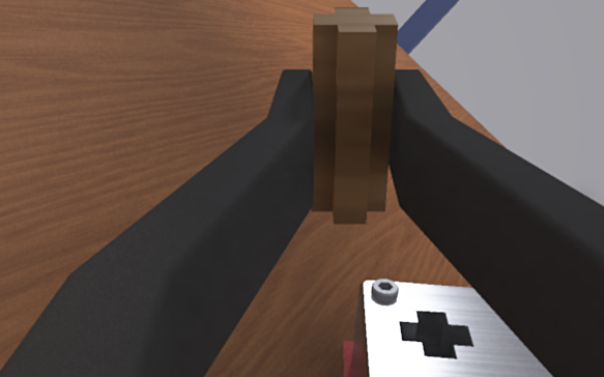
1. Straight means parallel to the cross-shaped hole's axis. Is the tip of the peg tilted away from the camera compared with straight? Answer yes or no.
yes
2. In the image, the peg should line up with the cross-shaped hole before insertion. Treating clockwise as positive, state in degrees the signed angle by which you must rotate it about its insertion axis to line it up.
+3.0°
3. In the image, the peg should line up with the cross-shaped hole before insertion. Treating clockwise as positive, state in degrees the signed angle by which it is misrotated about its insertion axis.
-3.0°
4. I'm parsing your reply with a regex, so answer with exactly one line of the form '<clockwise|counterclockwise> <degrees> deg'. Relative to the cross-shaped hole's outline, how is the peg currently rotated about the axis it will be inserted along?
counterclockwise 3.0 deg
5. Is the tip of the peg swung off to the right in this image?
Yes.
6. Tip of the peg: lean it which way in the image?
Left
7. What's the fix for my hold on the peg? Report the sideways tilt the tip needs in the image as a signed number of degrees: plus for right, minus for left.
-2.0°
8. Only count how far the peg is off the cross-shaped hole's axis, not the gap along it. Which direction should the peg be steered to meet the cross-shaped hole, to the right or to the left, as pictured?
It should be steered to the right.
